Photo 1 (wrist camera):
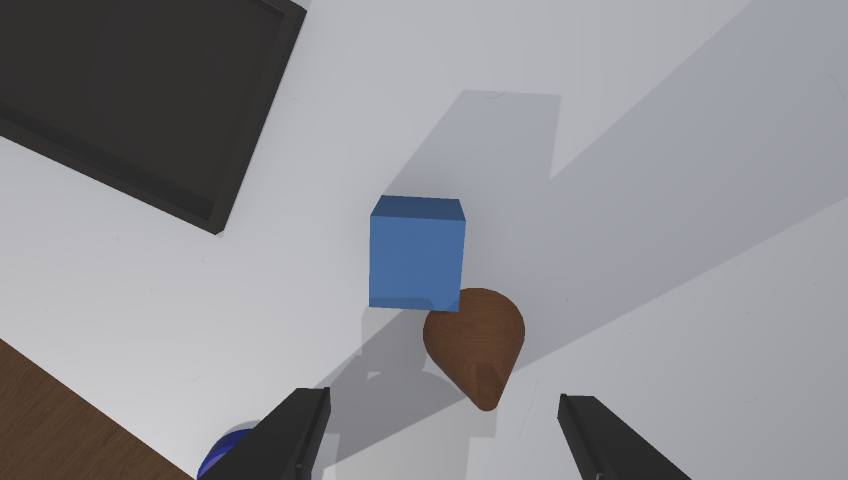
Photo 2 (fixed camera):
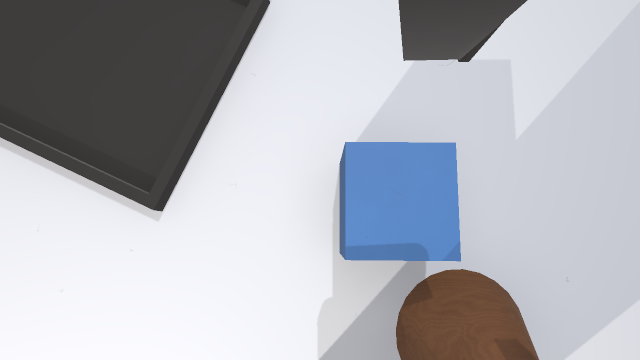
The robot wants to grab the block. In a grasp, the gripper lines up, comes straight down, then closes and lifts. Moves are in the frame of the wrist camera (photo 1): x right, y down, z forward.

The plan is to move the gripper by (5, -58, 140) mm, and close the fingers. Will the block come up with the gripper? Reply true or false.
false

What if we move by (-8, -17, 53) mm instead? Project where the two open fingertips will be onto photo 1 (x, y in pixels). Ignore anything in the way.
(341, 304) and (495, 308)
